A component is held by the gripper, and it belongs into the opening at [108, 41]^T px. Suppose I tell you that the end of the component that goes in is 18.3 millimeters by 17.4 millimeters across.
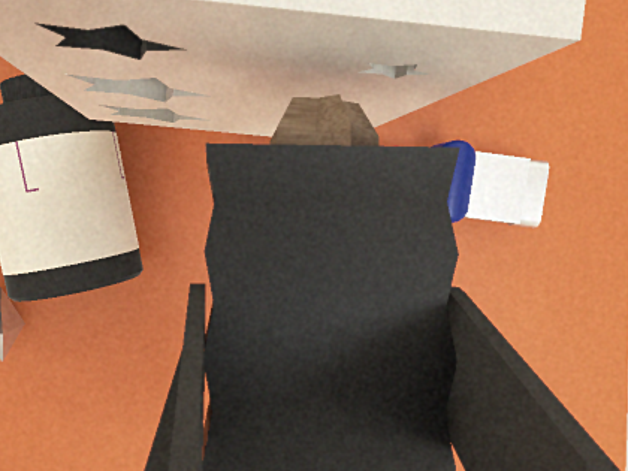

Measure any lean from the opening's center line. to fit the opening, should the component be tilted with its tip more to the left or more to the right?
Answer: right

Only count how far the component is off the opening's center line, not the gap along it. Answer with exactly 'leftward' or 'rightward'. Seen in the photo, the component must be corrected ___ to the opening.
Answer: leftward

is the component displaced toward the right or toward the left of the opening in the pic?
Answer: toward the right

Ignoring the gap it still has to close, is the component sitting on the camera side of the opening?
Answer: No

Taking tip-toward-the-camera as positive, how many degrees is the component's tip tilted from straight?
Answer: -5 degrees

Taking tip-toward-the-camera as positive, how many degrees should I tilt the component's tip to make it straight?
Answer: 5 degrees

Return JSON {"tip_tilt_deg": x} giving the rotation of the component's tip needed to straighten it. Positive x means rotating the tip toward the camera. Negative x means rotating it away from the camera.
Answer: {"tip_tilt_deg": 5}
